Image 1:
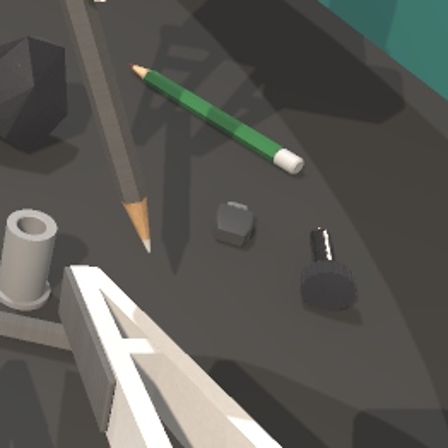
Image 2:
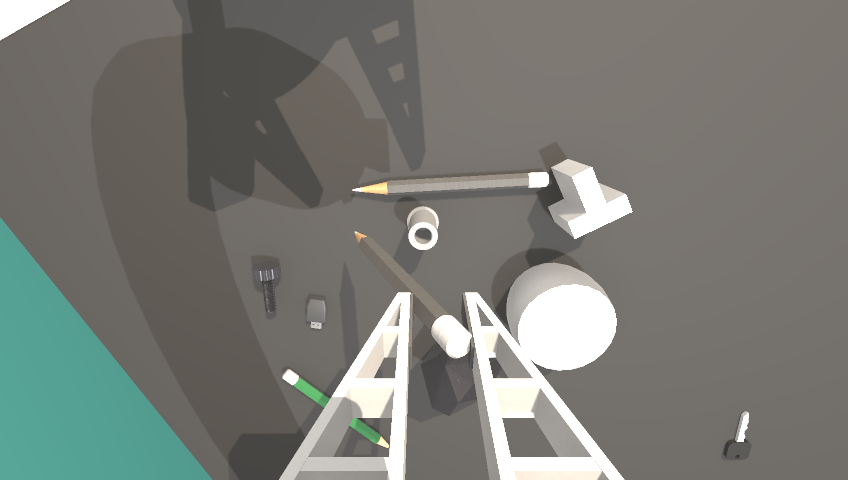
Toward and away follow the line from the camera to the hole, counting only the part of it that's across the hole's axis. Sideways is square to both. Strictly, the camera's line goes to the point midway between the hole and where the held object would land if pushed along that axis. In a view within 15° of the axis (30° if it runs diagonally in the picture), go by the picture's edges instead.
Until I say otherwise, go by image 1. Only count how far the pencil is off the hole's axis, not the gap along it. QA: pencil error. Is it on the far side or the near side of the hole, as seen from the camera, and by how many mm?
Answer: Near side, 2.6 mm

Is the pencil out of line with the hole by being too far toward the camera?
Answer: Yes

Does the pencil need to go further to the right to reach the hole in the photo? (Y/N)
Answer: N

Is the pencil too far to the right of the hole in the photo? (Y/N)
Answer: Y

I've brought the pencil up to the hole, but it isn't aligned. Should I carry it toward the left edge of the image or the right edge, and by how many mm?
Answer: The left edge, 42.3 mm

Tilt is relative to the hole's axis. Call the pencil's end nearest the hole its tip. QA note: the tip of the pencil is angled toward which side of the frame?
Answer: Right

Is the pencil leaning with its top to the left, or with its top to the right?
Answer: Top to the left

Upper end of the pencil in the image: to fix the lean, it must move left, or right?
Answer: right
